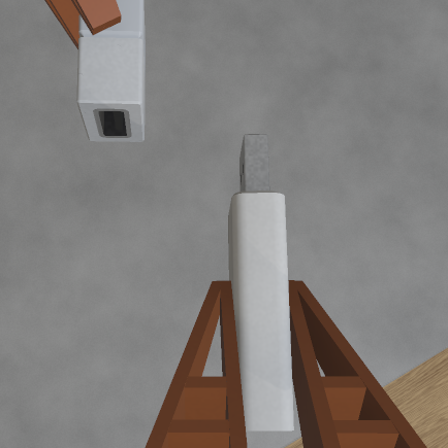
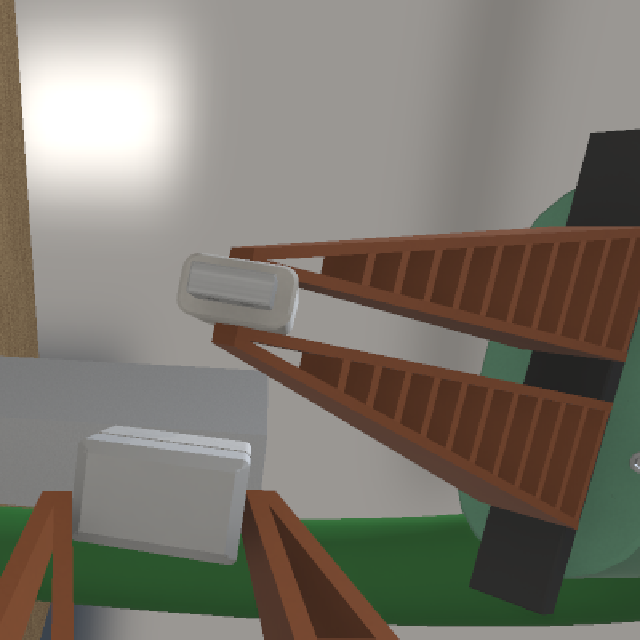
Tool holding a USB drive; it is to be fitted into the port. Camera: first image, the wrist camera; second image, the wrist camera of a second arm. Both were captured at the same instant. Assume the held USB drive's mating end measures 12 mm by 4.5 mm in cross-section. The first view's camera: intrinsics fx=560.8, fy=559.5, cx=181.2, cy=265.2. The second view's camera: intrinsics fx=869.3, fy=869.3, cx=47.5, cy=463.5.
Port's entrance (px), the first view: [113, 124]
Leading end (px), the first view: [252, 146]
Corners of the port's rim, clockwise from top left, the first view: [97, 110], [123, 111], [127, 136], [103, 135]
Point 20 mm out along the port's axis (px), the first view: [111, 220]
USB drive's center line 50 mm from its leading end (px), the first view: [260, 408]
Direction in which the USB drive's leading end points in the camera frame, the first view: [0.00, -0.98, 0.20]
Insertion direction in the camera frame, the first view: [0.00, -0.99, 0.16]
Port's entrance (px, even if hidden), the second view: [174, 476]
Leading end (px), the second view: [230, 283]
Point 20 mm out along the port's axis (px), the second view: [186, 460]
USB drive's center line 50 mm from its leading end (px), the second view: [249, 306]
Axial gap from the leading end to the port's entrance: 5.8 mm
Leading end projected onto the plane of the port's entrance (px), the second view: [228, 279]
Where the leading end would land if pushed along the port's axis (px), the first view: [252, 118]
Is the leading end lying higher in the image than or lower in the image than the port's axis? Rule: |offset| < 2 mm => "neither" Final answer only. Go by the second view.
Higher
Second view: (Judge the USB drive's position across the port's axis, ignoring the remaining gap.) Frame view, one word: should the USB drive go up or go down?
down
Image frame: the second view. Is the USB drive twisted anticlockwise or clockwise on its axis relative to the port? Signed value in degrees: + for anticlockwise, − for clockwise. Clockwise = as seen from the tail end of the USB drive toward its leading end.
4
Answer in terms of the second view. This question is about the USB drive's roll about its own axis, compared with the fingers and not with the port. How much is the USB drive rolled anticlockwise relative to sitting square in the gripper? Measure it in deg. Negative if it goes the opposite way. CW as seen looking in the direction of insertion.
0
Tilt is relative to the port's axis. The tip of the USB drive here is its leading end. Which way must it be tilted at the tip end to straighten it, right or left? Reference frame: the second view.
right
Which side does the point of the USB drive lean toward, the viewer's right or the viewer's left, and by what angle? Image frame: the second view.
The viewer's left, 2°
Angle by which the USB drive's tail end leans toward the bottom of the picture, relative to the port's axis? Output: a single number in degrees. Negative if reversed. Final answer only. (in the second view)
0
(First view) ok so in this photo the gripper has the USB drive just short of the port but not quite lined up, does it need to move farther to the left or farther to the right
farther to the left
